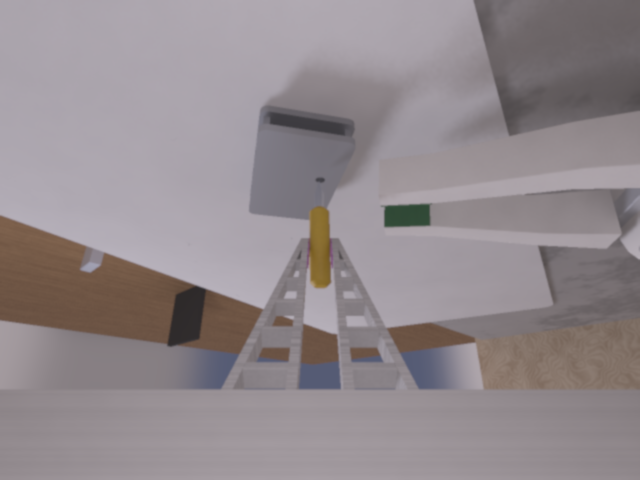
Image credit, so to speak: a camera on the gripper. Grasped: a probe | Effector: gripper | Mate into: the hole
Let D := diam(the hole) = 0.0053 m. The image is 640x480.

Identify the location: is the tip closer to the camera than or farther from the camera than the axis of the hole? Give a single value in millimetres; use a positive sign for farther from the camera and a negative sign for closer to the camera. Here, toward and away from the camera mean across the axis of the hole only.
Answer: -5.1
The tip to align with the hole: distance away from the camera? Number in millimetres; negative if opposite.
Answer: 5.1
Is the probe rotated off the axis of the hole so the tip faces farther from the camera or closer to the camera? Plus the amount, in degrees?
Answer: 2.4° closer
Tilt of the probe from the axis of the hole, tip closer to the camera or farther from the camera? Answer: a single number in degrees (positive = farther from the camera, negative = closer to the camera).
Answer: -2.4
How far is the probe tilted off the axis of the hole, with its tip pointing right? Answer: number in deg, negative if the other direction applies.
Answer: -0.8
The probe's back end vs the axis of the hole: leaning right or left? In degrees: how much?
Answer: 0.8° right
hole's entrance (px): (320, 180)
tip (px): (319, 181)
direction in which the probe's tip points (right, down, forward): [-0.01, -0.92, 0.39]
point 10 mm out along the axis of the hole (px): (320, 195)
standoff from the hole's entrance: 4.7 mm
